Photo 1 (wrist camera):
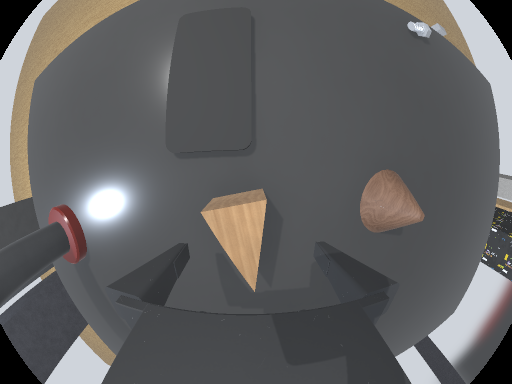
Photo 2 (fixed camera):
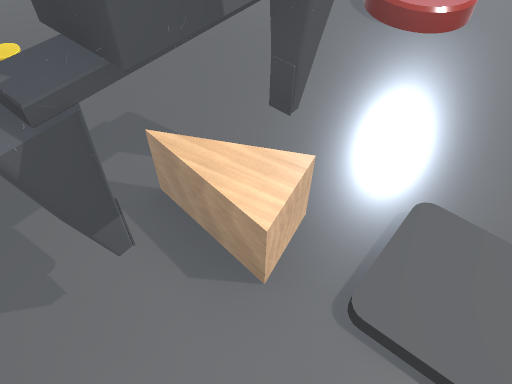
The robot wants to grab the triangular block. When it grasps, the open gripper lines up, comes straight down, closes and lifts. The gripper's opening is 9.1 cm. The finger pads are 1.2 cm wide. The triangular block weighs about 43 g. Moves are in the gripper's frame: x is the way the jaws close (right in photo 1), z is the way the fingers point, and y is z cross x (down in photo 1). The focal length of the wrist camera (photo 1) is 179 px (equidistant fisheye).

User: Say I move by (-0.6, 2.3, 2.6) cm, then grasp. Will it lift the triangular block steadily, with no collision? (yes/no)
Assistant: yes

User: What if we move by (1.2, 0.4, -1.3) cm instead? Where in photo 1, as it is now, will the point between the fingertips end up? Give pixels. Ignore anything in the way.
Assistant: (270, 267)

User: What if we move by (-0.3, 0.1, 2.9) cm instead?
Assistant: (248, 236)

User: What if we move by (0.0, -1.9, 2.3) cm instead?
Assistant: (251, 216)
